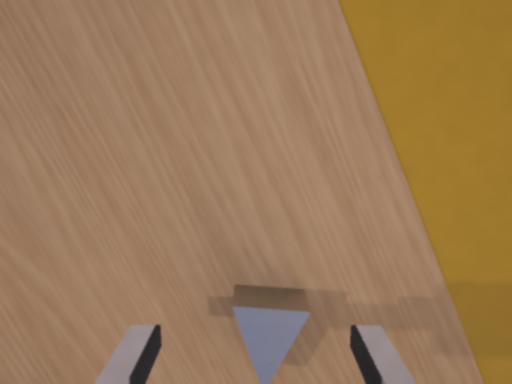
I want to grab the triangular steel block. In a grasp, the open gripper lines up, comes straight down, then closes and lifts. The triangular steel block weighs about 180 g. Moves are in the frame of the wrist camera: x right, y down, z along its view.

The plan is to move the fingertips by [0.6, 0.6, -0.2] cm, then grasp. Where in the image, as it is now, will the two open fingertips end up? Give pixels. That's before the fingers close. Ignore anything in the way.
[172, 349] and [363, 349]

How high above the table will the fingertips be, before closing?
3.5 cm

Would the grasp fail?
Yes.

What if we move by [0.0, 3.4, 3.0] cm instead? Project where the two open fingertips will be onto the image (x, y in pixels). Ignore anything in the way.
[175, 373] and [335, 373]

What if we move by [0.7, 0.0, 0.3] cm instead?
[176, 332] and [362, 332]

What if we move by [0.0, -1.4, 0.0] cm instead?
[161, 304] and [350, 305]

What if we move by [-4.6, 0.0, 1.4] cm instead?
[81, 323] and [255, 324]

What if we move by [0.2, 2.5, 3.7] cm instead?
[182, 351] and [337, 351]
